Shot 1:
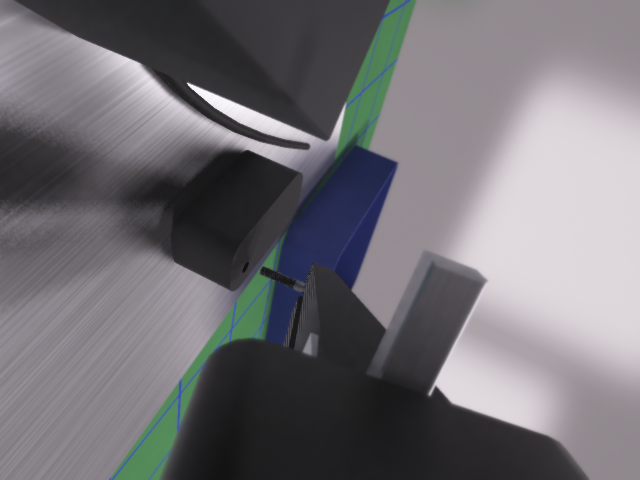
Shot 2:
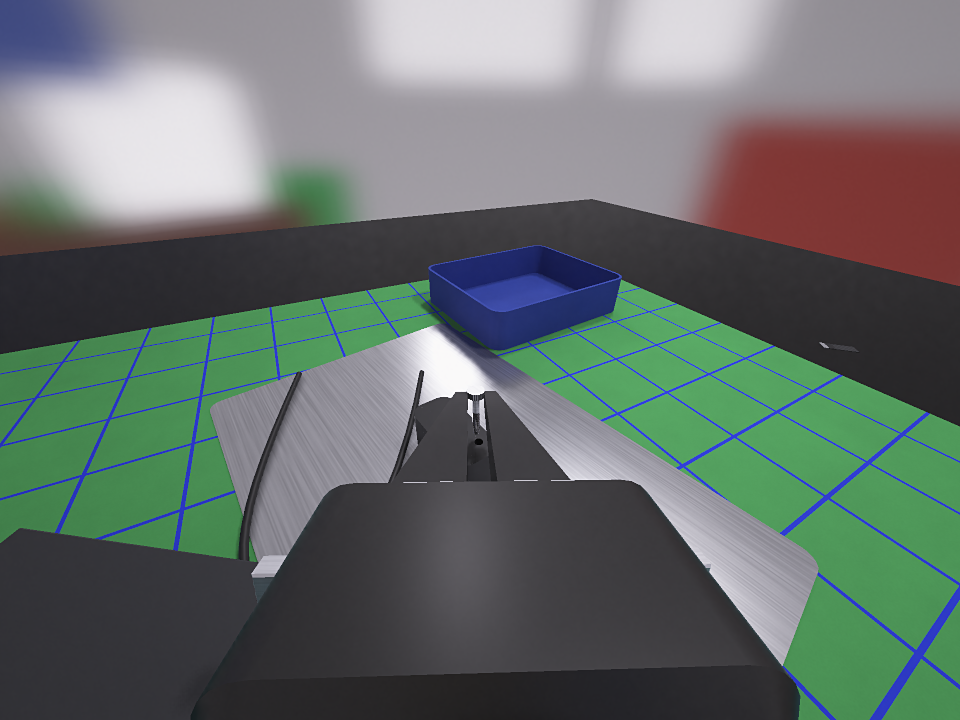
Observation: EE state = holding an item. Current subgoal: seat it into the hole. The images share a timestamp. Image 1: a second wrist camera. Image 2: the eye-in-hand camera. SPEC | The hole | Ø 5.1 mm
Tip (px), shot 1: (261, 269)
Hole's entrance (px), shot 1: (245, 267)
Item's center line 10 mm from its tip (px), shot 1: (284, 279)
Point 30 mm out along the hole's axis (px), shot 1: (313, 300)
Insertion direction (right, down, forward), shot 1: [-0.89, -0.41, 0.19]
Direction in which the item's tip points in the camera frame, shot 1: [-0.92, -0.38, 0.11]
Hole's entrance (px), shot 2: (478, 441)
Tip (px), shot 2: (476, 432)
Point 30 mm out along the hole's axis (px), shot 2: (479, 401)
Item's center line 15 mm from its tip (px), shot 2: (476, 410)
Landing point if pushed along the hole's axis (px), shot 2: (476, 439)
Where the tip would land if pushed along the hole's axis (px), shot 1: (248, 263)
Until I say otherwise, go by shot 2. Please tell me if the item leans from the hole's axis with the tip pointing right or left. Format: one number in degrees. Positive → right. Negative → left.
1
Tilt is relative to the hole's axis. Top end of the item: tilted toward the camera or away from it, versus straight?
Away
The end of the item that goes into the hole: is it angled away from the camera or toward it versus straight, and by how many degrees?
Toward the camera, 5°
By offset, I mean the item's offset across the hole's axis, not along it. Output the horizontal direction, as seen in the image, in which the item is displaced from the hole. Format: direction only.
left
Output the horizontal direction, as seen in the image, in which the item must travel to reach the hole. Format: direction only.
right
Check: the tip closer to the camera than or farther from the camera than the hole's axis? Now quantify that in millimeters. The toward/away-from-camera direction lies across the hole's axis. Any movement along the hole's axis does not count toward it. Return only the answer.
1 mm farther
